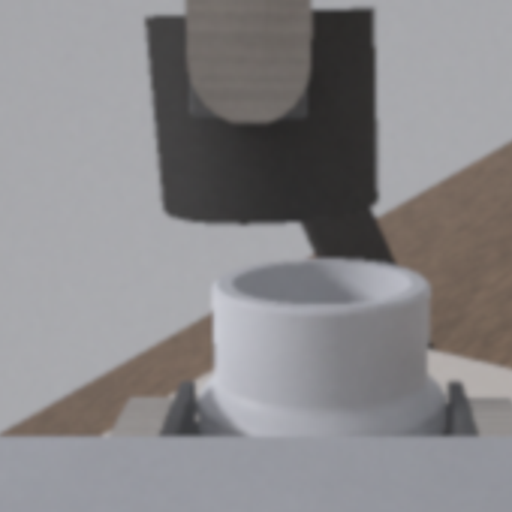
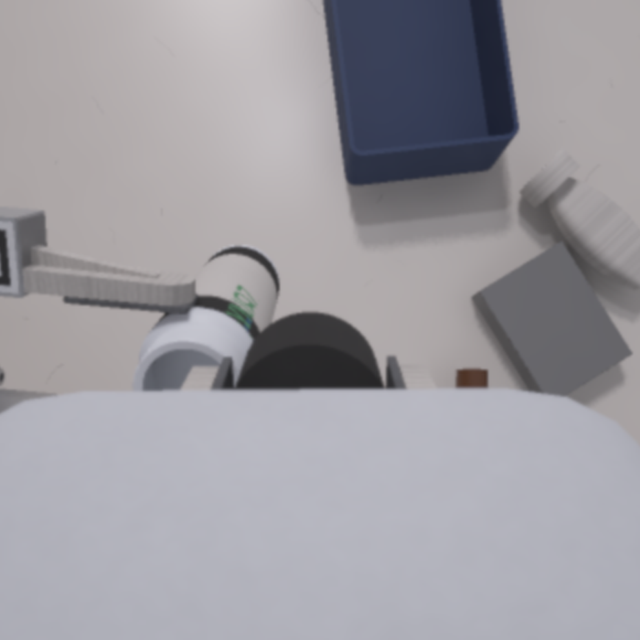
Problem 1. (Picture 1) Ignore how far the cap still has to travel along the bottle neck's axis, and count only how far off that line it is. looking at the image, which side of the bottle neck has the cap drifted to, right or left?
left
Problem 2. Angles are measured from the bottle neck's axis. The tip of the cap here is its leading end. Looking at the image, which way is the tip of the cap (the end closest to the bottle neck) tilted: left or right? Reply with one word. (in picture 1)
right
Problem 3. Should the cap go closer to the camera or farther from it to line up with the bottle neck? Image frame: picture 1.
Closer
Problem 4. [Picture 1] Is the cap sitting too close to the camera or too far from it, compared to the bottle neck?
Too far
